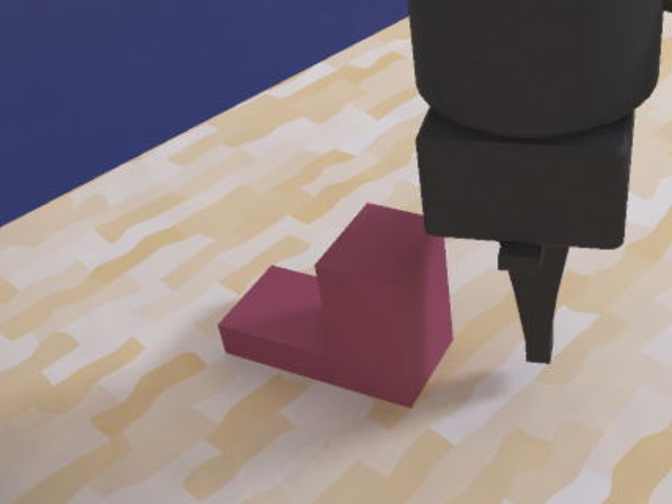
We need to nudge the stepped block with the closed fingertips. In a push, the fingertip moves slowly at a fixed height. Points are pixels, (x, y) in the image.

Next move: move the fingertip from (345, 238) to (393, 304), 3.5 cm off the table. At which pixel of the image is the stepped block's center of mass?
(362, 310)

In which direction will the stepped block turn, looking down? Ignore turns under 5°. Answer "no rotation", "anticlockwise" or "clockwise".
clockwise
